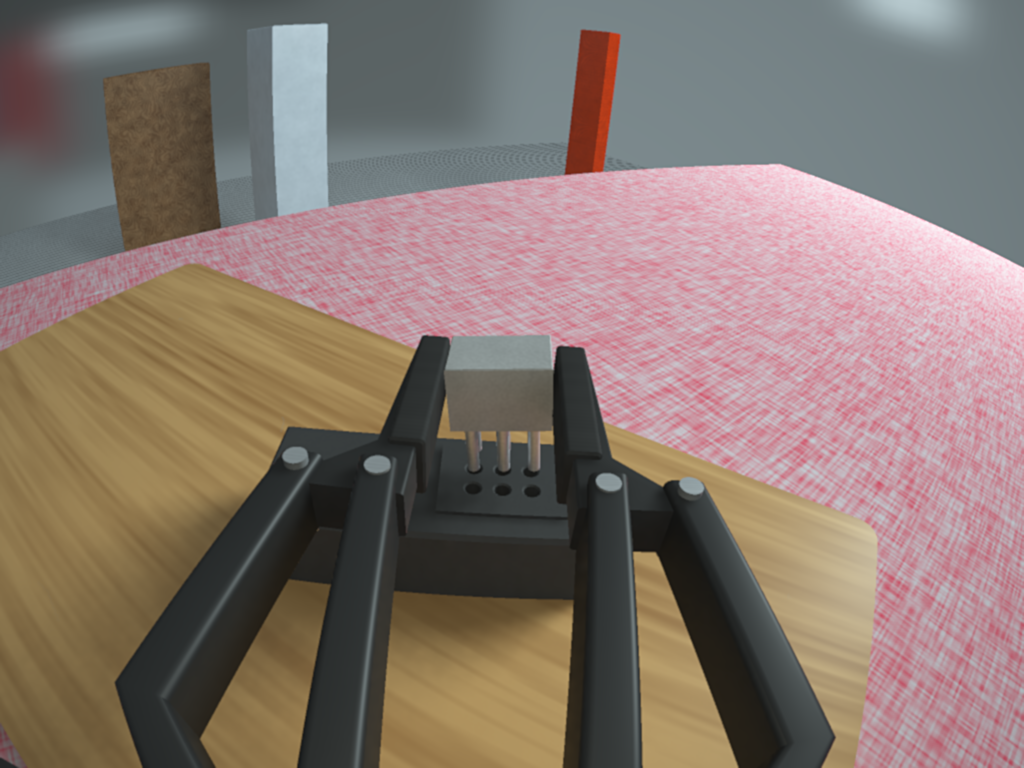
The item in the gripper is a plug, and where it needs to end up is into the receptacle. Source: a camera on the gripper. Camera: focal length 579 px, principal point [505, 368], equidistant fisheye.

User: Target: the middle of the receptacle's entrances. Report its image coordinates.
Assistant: [502, 479]
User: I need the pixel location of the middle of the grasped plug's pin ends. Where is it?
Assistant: [504, 458]
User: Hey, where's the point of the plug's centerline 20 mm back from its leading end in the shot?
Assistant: [501, 396]
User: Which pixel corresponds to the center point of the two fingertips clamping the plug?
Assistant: [501, 364]
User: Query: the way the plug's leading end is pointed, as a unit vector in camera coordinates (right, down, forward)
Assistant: [0.03, 0.86, 0.51]
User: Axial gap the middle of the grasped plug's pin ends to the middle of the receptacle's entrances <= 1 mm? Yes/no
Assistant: no
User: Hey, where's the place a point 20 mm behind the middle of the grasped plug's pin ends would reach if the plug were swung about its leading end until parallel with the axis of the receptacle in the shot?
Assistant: [510, 398]
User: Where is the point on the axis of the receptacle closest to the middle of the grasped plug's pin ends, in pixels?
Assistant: [504, 460]
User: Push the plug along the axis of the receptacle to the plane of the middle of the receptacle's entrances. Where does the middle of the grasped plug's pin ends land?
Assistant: [502, 476]
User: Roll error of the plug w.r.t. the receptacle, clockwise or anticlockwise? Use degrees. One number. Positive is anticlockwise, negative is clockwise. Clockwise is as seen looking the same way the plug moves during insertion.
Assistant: -2.4
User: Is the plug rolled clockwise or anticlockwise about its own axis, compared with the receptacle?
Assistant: clockwise
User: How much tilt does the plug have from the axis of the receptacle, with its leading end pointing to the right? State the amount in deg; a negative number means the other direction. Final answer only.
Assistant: 6.5
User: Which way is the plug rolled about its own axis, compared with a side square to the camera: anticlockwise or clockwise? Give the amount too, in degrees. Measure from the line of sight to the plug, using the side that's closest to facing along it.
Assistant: clockwise, 3.7°
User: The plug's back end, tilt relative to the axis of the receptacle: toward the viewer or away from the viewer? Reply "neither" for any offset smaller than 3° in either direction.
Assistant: neither
